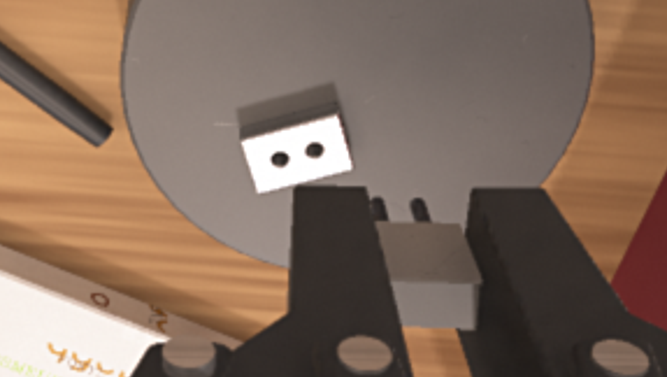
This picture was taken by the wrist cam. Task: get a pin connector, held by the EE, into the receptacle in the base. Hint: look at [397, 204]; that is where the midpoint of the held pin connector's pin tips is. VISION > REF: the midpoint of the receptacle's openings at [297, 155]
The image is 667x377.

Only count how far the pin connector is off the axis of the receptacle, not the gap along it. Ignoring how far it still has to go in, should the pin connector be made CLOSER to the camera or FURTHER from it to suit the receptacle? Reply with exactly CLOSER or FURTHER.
FURTHER
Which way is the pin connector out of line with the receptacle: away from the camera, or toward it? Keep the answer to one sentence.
It is out of line toward the camera.
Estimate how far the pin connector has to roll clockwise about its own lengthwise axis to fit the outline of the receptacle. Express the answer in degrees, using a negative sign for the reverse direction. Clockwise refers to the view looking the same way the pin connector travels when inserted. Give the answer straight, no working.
-17
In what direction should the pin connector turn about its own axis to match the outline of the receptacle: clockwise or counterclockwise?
counterclockwise
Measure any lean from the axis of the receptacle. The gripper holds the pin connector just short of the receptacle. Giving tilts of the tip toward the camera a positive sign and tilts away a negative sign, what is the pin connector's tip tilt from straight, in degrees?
-5°
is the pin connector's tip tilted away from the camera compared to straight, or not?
yes
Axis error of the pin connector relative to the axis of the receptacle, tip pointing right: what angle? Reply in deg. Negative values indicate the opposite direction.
0
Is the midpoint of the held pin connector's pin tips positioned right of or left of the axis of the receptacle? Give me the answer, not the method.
right
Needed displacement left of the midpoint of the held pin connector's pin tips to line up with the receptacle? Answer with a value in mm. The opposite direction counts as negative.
11.4
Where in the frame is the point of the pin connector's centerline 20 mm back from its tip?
[421, 286]
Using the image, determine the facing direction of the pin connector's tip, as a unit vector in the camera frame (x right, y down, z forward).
[0.07, -0.38, 0.92]
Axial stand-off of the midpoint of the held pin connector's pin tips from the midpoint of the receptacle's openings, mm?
19.6 mm
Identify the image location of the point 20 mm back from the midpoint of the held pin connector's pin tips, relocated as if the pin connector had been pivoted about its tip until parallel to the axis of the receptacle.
[425, 299]
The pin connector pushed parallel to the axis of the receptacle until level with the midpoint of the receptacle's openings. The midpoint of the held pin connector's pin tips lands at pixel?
[375, 130]
